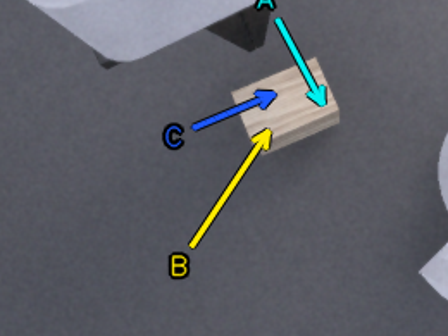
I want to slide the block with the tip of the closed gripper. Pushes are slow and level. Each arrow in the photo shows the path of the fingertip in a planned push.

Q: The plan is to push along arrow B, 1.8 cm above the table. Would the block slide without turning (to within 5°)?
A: Yes.
